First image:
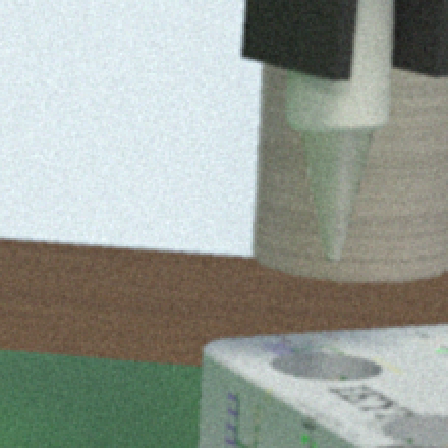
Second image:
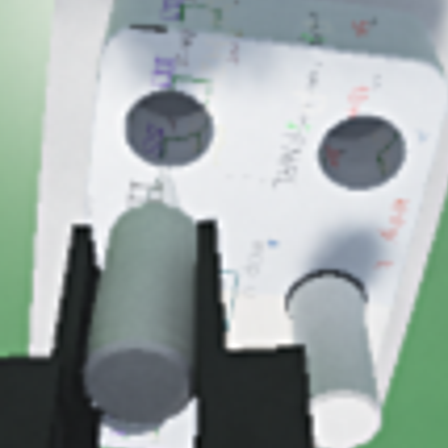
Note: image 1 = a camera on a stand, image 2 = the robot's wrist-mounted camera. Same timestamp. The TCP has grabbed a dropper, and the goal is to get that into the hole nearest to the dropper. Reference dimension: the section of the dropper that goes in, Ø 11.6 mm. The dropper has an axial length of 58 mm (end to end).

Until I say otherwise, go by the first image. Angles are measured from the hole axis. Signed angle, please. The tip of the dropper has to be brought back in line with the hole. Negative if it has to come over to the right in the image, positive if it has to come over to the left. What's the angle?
2°

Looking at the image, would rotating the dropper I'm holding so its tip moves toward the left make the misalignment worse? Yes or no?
No

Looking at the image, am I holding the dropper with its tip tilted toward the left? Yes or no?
No
